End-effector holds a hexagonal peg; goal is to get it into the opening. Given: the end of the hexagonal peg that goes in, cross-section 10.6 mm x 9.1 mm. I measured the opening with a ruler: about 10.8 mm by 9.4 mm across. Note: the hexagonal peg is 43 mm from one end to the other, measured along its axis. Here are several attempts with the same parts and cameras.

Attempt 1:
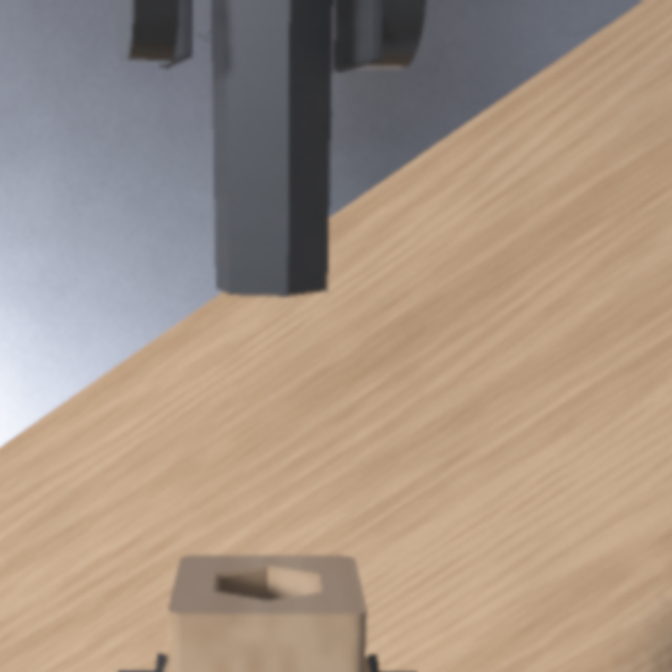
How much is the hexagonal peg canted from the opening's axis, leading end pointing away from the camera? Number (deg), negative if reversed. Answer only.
3
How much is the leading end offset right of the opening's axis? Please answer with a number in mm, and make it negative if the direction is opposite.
0
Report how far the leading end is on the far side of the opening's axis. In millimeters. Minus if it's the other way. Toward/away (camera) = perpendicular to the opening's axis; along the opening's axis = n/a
4
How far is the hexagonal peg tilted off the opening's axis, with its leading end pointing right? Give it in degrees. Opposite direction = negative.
0
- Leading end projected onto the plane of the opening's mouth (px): [269, 570]
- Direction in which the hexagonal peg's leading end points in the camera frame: [0.01, 0.92, 0.39]

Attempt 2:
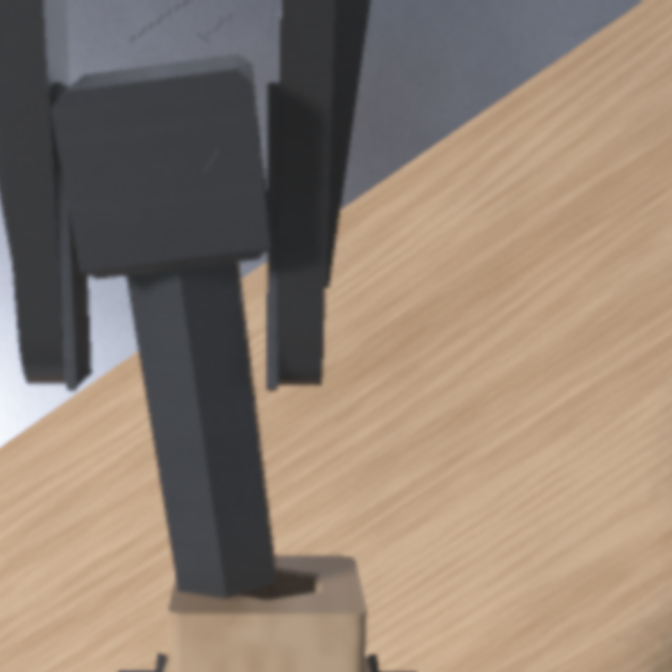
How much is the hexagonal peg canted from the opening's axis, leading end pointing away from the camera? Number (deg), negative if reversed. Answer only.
10
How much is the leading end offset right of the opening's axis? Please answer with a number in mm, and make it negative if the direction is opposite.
-4
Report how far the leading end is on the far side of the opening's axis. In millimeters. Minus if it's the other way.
-1
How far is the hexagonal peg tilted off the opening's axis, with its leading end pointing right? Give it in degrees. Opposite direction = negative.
7
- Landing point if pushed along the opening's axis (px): [227, 585]
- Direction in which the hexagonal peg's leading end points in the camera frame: [0.12, 0.86, 0.49]

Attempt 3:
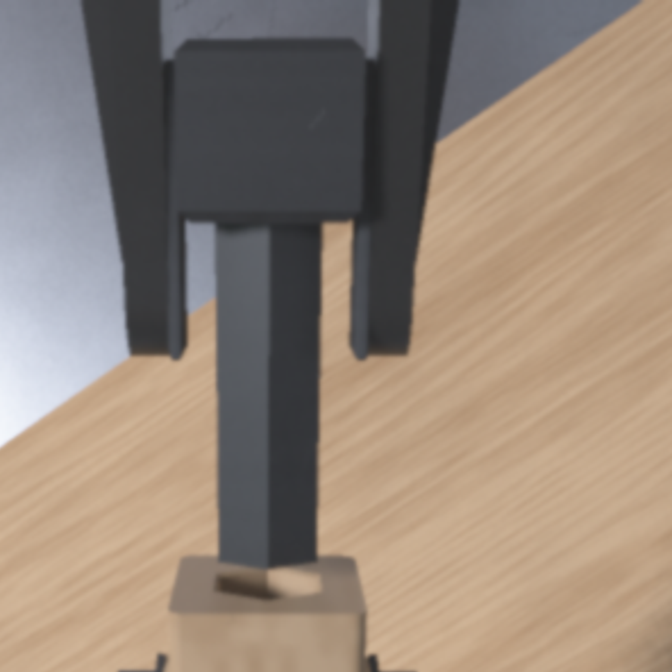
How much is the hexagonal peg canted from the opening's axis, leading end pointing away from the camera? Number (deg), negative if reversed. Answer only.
0
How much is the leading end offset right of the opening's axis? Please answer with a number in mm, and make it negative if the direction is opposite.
0
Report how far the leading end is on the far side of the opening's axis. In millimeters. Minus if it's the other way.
0
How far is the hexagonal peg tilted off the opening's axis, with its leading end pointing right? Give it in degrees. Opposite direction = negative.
0
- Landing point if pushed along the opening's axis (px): [267, 582]
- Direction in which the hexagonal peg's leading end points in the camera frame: [0.00, 0.94, 0.34]
